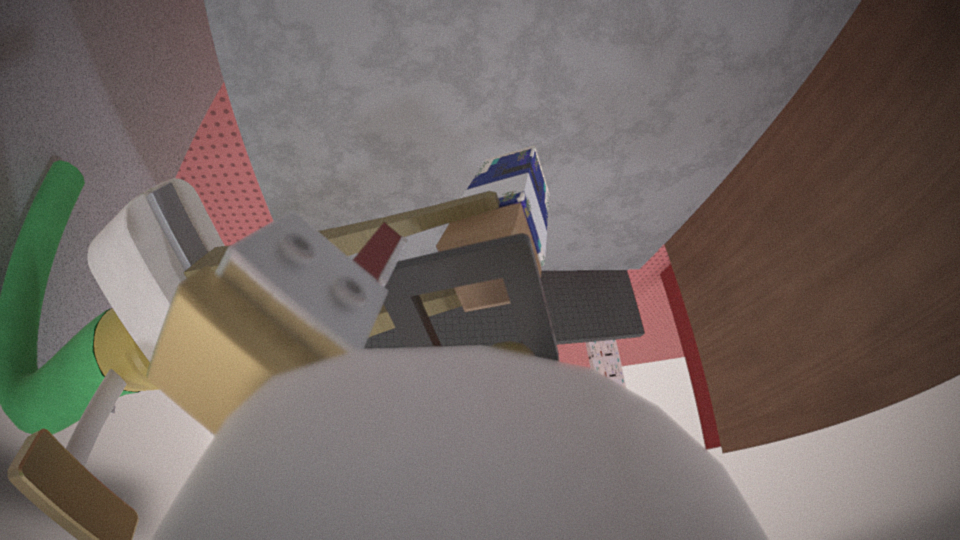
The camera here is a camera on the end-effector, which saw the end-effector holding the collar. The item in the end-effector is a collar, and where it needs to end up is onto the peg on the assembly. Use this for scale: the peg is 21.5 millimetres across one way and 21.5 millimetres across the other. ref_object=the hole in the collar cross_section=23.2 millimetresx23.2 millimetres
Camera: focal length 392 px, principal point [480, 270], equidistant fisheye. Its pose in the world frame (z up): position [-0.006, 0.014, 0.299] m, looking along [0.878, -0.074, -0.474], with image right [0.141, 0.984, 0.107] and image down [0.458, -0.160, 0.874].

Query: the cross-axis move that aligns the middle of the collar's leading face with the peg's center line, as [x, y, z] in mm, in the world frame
[-7.3, 4.3, -3.7]
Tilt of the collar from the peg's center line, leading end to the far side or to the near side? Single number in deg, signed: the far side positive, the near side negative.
2
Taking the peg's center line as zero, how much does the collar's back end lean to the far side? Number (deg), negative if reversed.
-2
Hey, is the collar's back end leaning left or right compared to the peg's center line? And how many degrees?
right, 3°
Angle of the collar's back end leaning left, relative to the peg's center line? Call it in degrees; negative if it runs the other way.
-3
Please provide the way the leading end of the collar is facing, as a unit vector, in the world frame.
[0.55, 0.13, -0.83]
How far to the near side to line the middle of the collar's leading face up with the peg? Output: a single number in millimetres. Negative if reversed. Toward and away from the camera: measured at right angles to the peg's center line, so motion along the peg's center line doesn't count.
9.3
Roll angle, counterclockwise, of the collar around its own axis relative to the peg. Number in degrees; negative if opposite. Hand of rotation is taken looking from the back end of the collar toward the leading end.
-3
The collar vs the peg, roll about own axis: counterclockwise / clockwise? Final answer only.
clockwise
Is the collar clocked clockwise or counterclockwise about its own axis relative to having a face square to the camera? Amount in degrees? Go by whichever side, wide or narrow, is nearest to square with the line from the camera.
counterclockwise, 27°
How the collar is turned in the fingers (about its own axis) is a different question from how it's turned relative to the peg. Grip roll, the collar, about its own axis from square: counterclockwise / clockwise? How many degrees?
clockwise, 31°
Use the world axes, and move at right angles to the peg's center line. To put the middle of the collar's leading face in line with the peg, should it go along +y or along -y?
+y
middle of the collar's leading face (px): [472, 314]
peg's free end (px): [486, 276]
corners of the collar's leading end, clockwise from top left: [376, 265], [528, 230], [560, 357], [430, 376]
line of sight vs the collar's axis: 37°
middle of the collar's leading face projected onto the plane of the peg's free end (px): [475, 303]
